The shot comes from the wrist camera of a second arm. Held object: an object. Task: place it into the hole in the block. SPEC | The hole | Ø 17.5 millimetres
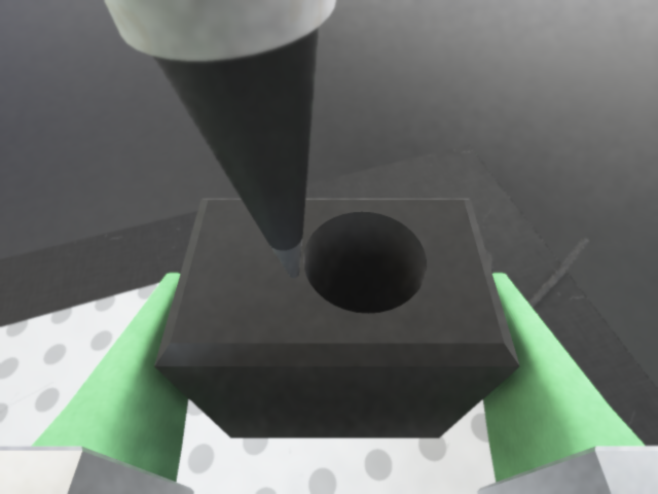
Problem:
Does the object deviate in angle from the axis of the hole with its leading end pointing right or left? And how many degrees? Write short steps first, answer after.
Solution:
Leading end at (294, 273)
30 mm back along its center line: (236, 35)
If it were straight, that would be at (259, 34)
The difference has a component of 22.8 px left
At about 14.78 px/mm, that's 22.8 / 14.78 = 1.5 mm
Its rear end leans asin(1.5 / 30) = 3° that way, so its leading end points right
Answer: Right, 3 deg
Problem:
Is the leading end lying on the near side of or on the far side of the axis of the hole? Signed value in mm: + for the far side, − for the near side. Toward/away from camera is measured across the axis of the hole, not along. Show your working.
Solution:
Leading end at (294, 273), hole at (364, 257)
Gap along the axis ≈ 2.5 mm
Pushed straight in, it lands at (295, 283)
Its miss has a component of 25.6 px to the near side
Scale that way ≈ 6.07 px/mm
Offset = 25.6 / 6.07 = 4.2 mm
Answer: -4.2
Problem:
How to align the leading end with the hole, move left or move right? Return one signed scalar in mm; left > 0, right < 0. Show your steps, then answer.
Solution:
Leading end at (294, 273), hole at (364, 257)
Gap along the axis ≈ 2.5 mm
Pushed straight in, it lands at (295, 283)
Its miss has a component of 69.2 px left
Scale that way ≈ 7.22 px/mm
Offset = 69.2 / 7.22 = 9.6 mm
Answer: -9.6
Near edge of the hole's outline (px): (368, 313)
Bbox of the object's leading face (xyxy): [288, 269, 299, 278]
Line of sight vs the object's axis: 33 deg
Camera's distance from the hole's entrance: 5.5 cm
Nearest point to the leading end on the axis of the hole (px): (366, 247)
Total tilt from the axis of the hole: 3 deg
